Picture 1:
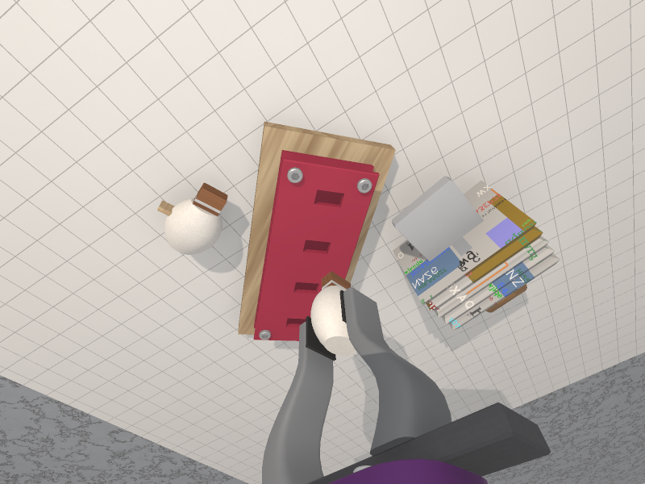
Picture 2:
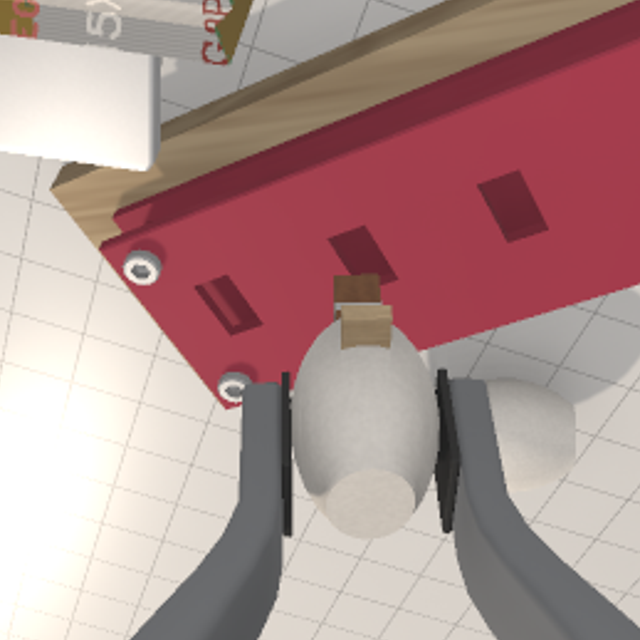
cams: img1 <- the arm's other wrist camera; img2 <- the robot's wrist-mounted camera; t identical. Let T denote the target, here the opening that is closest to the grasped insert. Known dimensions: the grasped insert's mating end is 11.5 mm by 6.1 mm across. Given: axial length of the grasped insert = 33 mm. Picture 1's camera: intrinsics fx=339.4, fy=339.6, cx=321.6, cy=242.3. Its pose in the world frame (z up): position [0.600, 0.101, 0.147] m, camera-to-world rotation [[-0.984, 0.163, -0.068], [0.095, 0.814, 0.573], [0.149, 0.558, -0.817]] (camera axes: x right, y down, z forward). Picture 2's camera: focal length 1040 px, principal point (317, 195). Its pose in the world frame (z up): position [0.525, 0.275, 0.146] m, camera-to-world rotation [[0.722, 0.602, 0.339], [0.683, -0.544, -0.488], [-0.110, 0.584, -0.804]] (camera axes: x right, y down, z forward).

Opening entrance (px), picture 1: (316, 247)
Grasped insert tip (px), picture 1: (336, 280)
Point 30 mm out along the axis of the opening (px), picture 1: (327, 290)
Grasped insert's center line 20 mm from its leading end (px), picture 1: (339, 317)
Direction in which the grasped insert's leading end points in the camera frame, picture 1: [-0.03, -0.62, 0.78]
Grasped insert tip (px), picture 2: (355, 303)
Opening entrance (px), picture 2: (363, 259)
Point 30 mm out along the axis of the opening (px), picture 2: (346, 399)
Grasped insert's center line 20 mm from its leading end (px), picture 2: (363, 416)
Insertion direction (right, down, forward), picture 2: [0.11, -0.58, 0.80]
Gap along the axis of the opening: 19.0 mm
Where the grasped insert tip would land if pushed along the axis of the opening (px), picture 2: (364, 221)
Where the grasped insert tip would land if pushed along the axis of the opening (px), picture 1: (328, 254)
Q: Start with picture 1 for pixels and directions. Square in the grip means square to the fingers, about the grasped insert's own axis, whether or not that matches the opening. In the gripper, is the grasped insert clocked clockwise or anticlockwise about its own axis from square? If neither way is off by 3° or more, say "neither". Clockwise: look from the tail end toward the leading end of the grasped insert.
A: neither
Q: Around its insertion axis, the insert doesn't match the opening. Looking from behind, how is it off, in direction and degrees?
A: Clockwise by 29°
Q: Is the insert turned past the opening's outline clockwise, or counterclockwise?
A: clockwise
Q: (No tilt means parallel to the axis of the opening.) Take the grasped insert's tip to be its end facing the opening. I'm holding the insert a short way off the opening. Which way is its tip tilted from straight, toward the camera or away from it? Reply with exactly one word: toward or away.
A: toward
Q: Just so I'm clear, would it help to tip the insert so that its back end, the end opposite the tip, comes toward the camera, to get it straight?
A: Yes
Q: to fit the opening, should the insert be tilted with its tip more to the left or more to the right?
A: left
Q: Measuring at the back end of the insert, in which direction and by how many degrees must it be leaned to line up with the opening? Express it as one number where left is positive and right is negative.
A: -8°
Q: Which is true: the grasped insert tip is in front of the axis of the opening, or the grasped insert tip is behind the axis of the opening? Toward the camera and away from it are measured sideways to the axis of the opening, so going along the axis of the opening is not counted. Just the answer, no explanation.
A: Behind
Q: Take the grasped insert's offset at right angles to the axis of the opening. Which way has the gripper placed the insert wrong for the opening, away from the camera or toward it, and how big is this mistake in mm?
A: Away from the camera, 6.1 mm.
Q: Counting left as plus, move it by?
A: 4.5 mm
